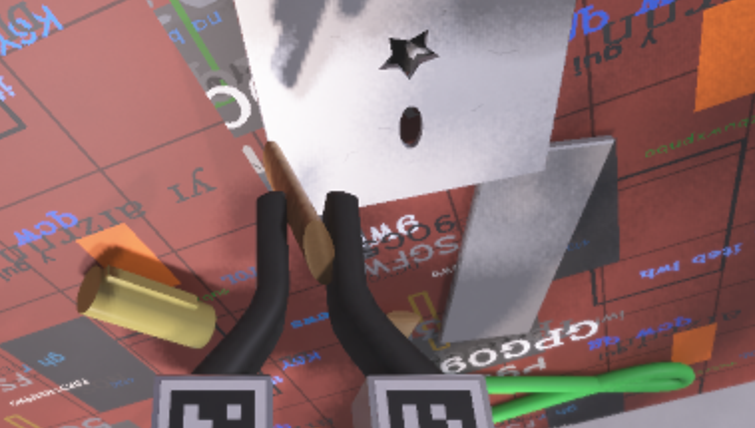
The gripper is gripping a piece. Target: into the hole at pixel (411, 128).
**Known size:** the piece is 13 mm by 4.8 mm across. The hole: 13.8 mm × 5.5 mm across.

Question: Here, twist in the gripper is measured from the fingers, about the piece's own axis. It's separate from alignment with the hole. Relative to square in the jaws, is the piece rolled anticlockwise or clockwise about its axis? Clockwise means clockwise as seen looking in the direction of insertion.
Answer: Anticlockwise
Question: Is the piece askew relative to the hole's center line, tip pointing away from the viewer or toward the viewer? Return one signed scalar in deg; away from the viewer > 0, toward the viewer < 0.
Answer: +17.9
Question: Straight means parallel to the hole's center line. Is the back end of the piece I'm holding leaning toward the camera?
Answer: Yes.
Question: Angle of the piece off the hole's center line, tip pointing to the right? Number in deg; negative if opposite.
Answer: -11.0
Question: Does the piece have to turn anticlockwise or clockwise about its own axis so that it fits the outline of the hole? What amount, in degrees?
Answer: 0.6 degrees anticlockwise
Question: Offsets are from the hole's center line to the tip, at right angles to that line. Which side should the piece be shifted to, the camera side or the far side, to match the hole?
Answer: The far side, 15.7 mm.
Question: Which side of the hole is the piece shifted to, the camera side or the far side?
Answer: The camera side, 15.7 mm.
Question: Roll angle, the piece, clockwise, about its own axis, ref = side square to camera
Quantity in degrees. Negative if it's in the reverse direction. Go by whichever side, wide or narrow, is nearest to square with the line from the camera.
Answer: +11.8
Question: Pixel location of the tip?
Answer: (276, 168)
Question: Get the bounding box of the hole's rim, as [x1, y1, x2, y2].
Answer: [399, 106, 422, 148]
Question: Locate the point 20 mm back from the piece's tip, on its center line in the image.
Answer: (300, 215)
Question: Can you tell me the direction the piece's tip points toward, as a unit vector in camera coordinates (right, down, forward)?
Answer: [-0.17, -0.43, 0.89]
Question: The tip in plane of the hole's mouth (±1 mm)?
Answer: No
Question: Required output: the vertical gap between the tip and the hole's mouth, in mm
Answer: 15.8
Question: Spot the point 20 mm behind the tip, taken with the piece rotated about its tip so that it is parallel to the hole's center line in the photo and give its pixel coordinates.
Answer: (289, 245)
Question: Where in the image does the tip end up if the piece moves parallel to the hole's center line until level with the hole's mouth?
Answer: (267, 117)
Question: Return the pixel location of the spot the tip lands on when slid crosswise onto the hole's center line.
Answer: (430, 177)
